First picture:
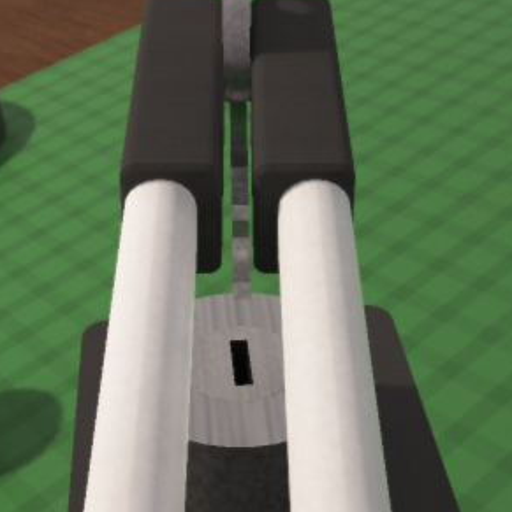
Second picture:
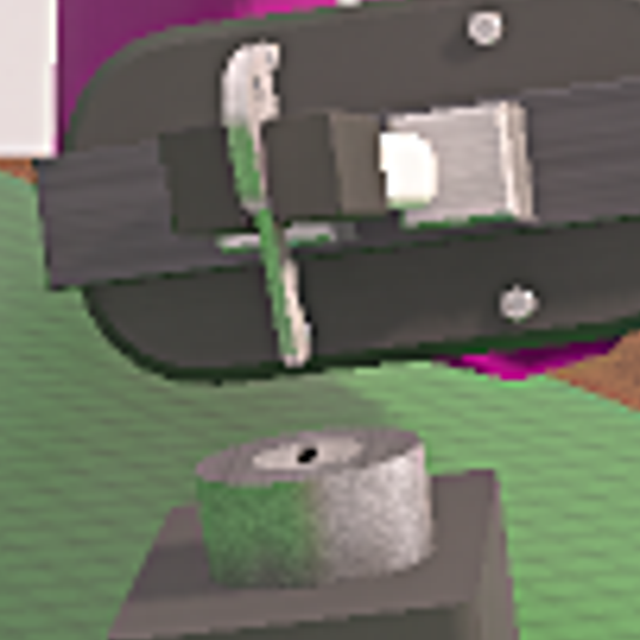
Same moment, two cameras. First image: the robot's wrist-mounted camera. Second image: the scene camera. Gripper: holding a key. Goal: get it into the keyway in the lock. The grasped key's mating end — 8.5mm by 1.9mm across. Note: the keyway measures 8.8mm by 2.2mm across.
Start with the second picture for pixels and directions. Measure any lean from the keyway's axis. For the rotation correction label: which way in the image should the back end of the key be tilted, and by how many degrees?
Right, 2°
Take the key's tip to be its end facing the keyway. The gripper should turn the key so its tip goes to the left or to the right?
So the tip goes to the left.
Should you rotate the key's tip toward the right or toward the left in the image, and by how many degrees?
Toward the left, 2°
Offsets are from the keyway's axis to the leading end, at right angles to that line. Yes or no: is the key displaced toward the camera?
No
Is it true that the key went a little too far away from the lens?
Yes
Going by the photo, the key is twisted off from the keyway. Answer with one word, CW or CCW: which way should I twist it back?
CCW
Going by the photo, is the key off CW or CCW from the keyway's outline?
It's off 5° CW.
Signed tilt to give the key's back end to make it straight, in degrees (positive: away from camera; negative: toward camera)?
+14°
